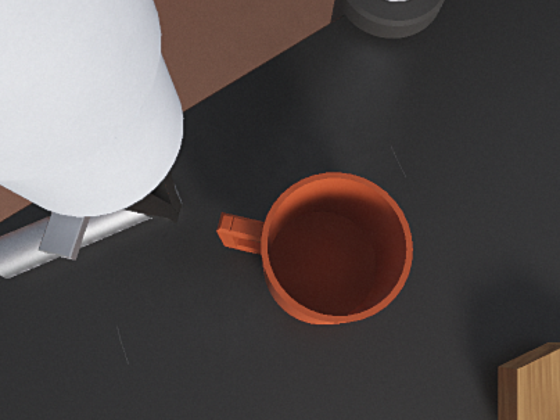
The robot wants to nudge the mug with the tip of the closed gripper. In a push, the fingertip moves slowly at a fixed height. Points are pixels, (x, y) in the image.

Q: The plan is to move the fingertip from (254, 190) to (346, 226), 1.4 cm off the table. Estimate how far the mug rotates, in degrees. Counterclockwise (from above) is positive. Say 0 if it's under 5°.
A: -44
